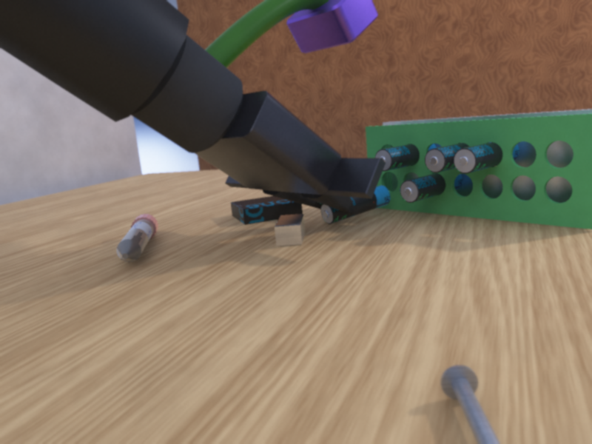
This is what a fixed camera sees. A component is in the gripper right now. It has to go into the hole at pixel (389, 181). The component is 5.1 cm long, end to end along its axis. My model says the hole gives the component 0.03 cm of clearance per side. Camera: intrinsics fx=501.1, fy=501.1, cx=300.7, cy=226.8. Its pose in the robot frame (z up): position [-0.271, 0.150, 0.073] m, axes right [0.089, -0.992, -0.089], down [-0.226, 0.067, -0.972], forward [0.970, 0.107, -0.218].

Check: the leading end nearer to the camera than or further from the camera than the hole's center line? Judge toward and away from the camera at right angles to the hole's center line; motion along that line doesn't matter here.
Further
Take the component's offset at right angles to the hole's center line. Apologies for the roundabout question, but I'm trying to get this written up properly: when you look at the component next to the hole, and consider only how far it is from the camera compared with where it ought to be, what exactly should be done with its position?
Move it closer to the camera
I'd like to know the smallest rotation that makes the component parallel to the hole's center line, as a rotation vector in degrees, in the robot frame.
[4, 4, 9]
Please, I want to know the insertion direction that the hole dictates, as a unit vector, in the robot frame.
[0.73, -0.68, 0.00]
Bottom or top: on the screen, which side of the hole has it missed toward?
bottom
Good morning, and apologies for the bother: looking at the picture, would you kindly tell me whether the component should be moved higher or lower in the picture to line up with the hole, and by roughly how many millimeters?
Higher, by 8.1 mm
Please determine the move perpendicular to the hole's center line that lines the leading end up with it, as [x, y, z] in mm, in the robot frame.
[0.1, 0.1, 8.3]
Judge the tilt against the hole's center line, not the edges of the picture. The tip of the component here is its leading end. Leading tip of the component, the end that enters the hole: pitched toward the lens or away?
Toward the lens
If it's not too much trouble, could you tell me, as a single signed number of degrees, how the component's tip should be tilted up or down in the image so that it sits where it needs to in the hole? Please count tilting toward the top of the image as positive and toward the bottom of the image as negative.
-3°
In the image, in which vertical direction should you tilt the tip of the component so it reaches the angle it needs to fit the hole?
Down
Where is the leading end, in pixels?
x=383, y=195
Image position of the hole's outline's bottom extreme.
x=391, y=192
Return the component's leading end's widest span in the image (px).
20
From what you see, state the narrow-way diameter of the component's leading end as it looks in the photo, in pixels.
13
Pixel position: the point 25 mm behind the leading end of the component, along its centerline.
x=356, y=204
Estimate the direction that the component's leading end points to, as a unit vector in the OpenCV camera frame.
[0.83, -0.28, 0.49]
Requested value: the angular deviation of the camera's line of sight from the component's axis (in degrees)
51
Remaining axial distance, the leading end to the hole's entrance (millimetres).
7.2 mm
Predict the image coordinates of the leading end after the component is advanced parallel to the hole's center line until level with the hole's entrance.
x=390, y=193
